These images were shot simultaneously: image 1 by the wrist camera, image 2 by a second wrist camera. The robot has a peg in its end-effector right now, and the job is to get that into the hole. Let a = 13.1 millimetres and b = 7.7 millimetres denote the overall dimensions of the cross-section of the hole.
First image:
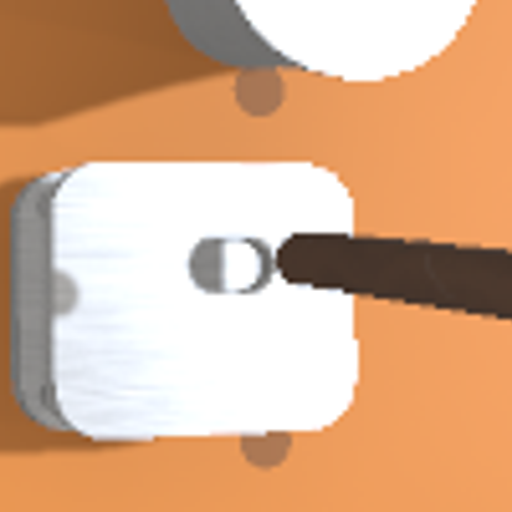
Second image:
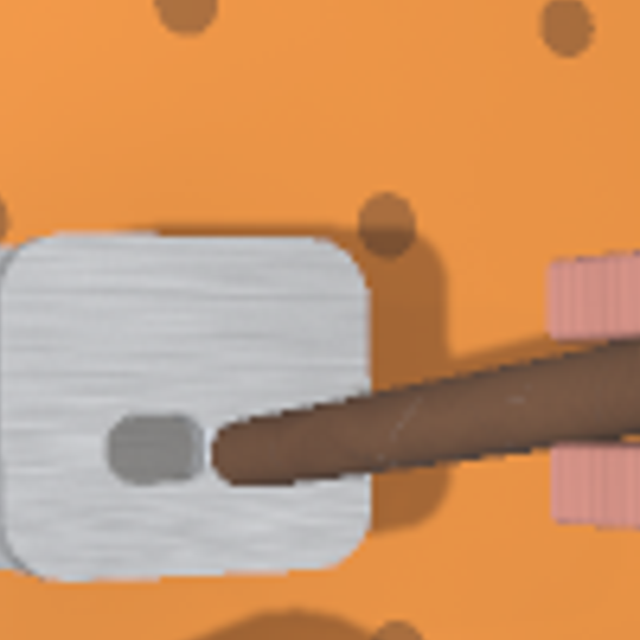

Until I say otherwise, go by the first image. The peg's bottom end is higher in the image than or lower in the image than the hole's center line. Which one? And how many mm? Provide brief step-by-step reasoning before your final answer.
Tip at (317, 259), hole at (232, 264)
Gap along the axis ≈ 31.3 mm
Pushed straight in, it lands at (233, 264)
Its miss has a component of 0.0 px up in the image
Scale that way ≈ 6.66 px/mm
Offset = 0.0 / 6.66 = 0.0 mm
Answer: 0.0 mm
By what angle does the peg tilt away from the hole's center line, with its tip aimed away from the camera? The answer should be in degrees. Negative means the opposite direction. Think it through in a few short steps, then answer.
If it were straight, the peg would be seen about 24° from end-on
It's seen about 24° from end-on
Its tail end leans 24 - 24 = 0°
Answer: 0
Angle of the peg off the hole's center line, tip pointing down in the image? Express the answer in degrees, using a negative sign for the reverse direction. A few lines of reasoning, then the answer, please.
Tip at (317, 259)
30 mm back along its center line: (419, 272)
If it were straight, that would be at (418, 252)
The difference has a component of 19.7 px down in the image
At about 8.29 px/mm, that's 19.7 / 8.29 = 2.4 mm
Its tail end leans asin(2.4 / 30) = 5° that way, so its tip points up in the image
Answer: -5
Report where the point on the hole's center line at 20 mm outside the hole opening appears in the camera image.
(283, 261)
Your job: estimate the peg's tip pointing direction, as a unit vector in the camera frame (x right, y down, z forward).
[-0.51, -0.06, 0.86]
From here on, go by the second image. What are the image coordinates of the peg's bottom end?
(264, 452)
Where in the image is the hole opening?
(161, 449)
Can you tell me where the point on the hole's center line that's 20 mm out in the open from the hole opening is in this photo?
(225, 451)
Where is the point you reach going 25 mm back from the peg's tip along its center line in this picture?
(364, 435)
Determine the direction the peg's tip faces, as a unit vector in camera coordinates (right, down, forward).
[-0.50, 0.10, 0.86]
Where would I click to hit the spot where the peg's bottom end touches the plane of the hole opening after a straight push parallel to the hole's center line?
(159, 449)
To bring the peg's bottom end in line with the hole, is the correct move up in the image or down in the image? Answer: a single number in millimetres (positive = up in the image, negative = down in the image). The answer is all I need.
0.0
